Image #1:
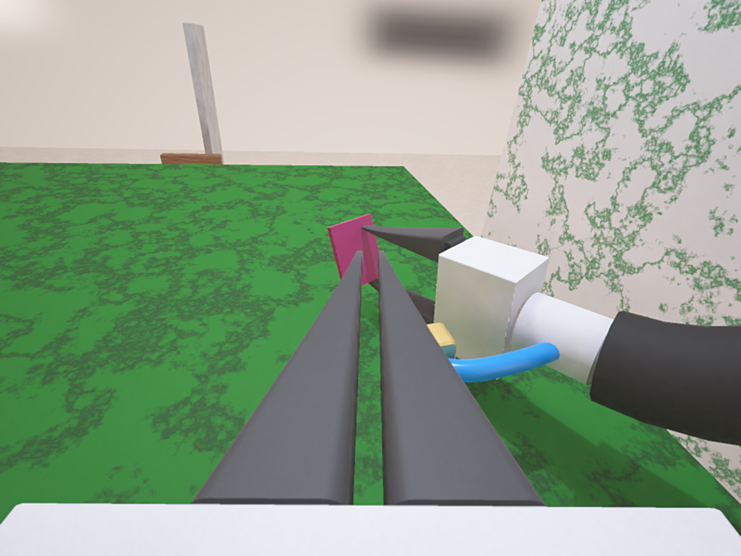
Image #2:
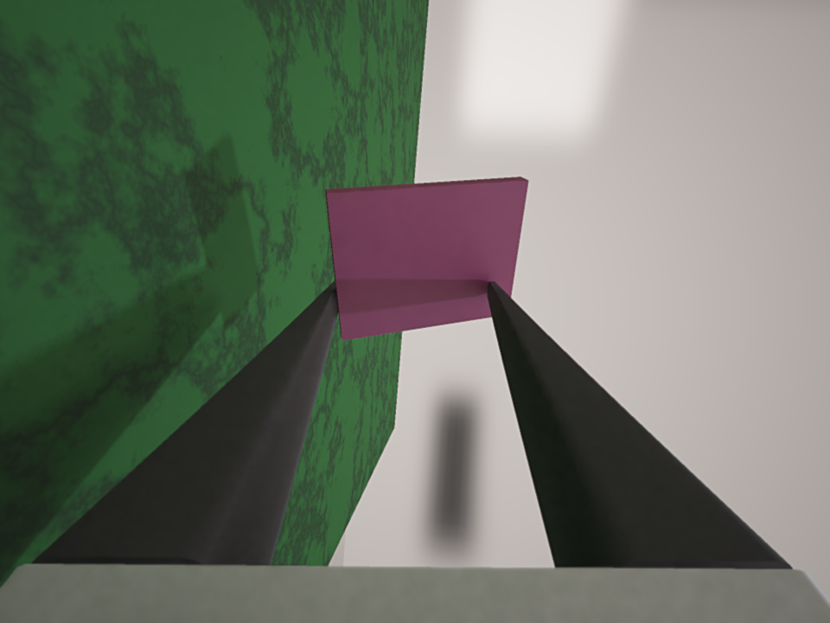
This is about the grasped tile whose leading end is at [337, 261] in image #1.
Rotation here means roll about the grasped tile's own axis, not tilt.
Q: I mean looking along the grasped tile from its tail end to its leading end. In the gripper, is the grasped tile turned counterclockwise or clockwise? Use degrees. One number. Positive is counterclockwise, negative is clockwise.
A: -16

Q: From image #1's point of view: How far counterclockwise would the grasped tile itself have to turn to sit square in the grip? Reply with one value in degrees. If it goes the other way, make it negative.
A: -16

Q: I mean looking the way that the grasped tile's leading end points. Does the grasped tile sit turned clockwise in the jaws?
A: Yes
